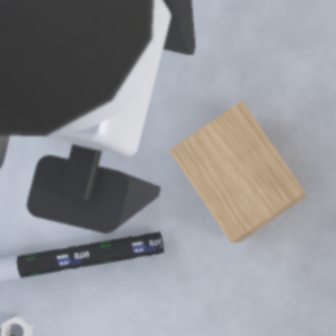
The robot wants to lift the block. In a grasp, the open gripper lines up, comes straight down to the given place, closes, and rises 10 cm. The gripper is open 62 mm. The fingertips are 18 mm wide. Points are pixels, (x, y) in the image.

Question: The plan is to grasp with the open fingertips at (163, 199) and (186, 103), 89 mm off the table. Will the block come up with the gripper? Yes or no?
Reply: No
